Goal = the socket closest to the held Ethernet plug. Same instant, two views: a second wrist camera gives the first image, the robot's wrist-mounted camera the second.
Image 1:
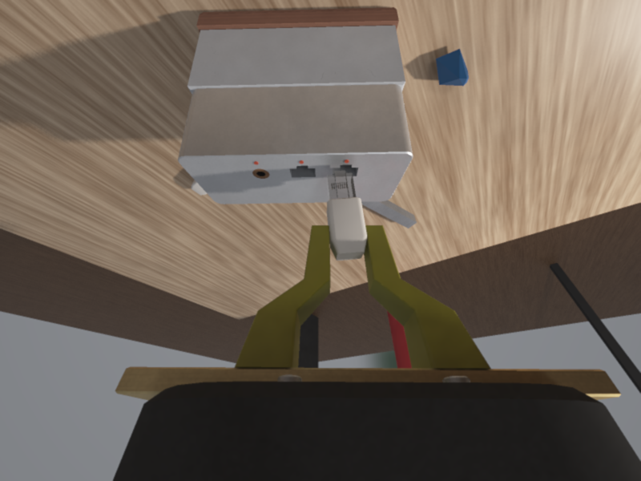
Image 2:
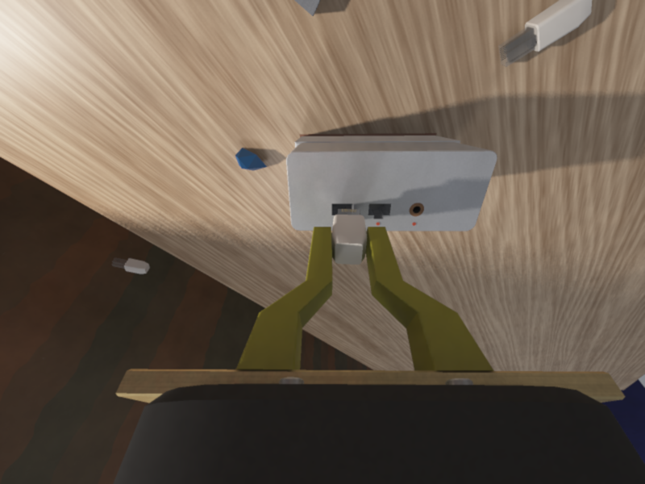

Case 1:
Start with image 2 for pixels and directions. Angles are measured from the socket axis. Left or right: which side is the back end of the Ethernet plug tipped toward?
Left
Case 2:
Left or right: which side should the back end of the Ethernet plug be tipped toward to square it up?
Right
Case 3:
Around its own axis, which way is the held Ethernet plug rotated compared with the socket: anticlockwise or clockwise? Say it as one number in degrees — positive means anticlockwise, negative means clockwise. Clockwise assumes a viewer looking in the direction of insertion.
0
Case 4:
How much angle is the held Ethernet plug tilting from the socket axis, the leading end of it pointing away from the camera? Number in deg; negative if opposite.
-1
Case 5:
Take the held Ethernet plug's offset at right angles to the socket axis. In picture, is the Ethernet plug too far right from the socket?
Yes
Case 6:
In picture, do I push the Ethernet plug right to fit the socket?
No
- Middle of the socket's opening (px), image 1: (345, 172)
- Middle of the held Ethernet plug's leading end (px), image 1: (339, 177)
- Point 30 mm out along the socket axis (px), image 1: (348, 230)
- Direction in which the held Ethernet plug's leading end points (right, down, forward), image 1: [-0.08, -0.93, 0.36]
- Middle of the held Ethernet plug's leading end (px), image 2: (348, 214)
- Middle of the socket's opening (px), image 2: (342, 209)
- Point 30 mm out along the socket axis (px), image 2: (346, 233)
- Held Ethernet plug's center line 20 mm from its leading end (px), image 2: (348, 231)
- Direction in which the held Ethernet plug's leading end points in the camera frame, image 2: [0.10, -0.51, 0.86]
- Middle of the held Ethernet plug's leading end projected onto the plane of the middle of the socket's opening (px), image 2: (348, 211)
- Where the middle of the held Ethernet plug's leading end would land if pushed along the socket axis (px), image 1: (338, 170)
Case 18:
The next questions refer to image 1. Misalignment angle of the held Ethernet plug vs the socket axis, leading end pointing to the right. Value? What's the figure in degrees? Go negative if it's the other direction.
-4
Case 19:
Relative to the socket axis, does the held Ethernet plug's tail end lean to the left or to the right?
Right
